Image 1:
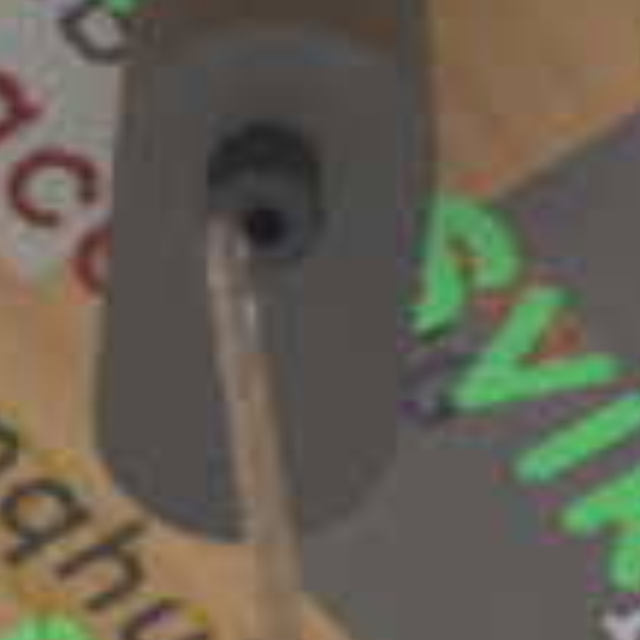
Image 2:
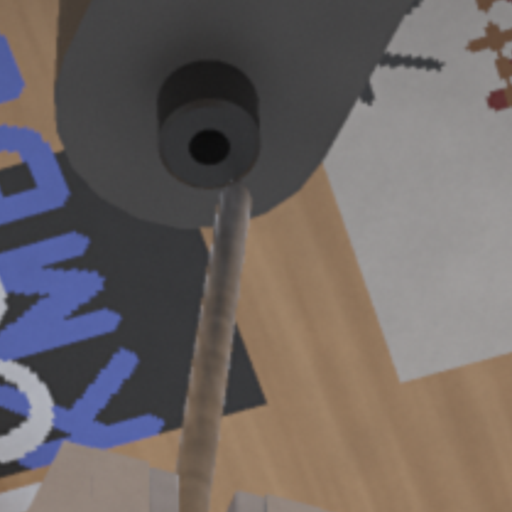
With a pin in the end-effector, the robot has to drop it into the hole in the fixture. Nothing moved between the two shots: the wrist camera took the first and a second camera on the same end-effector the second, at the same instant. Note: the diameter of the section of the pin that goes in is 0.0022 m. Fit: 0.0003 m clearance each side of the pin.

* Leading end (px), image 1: (219, 207)
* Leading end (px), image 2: (238, 176)
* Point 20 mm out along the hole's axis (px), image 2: (217, 313)
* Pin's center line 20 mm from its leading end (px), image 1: (248, 405)
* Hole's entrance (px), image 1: (263, 226)
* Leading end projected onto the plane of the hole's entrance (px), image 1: (219, 206)
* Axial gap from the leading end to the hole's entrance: 0 mm
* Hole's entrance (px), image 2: (209, 147)
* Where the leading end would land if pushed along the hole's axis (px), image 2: (238, 174)
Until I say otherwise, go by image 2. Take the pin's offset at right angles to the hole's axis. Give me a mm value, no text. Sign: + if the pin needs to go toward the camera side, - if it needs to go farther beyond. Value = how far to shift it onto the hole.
2
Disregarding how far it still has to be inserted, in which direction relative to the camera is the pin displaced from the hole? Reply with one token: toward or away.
away
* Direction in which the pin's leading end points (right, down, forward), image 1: [-0.06, -0.55, 0.84]
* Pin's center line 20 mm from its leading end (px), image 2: (213, 343)
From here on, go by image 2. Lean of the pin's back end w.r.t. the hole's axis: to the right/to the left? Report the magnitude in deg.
6.1° left
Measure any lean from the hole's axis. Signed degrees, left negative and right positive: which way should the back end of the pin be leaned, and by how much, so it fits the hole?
+6.1°
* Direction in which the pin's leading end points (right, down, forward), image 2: [0.13, -0.50, 0.85]
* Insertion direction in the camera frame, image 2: [0.03, -0.51, 0.86]
